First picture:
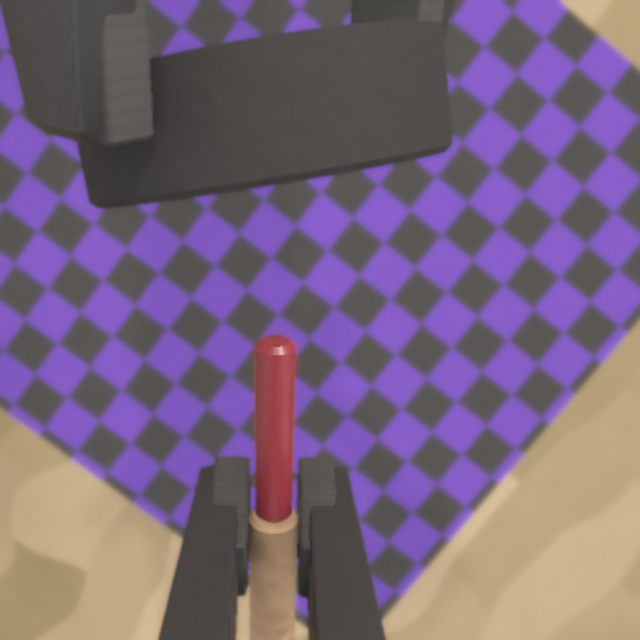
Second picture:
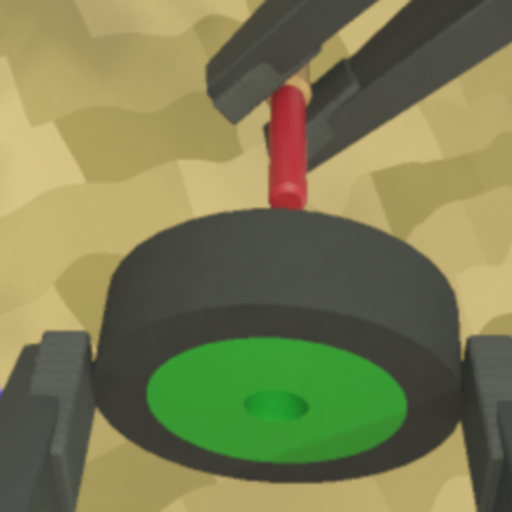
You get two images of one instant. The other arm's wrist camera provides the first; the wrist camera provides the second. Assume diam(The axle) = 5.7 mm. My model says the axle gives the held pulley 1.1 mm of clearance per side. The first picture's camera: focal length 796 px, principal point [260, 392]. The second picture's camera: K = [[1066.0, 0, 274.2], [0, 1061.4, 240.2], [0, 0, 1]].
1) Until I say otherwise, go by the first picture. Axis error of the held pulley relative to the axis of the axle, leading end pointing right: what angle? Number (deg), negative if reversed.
9
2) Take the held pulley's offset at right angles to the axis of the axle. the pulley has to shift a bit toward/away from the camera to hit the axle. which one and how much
toward, 1.7 mm
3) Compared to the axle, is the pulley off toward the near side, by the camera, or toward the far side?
Toward the far side, 1.7 mm.
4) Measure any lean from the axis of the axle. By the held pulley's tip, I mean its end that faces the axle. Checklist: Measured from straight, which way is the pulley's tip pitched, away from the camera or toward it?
The tip is pitched 12° toward the camera.
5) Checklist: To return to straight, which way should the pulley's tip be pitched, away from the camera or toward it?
The tip should be pitched 12° away from the camera.
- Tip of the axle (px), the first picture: [275, 340]
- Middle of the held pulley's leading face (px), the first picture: [269, 178]
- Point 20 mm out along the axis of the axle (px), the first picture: [277, 193]
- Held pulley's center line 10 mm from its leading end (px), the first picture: [256, 93]
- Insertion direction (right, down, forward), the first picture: [0.00, 0.87, 0.49]
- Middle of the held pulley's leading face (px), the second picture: [282, 312]
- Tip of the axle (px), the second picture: [287, 202]
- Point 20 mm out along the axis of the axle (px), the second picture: [287, 294]
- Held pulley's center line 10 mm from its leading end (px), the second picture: [277, 381]
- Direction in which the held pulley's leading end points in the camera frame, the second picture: [0.06, -0.80, 0.60]
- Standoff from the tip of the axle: 21.4 mm
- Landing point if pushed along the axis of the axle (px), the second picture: [282, 213]
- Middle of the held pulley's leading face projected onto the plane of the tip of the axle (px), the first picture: [268, 334]
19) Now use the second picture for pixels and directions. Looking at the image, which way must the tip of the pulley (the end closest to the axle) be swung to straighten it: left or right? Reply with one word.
left
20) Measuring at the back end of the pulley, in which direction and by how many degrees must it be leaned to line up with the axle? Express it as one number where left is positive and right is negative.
-3°
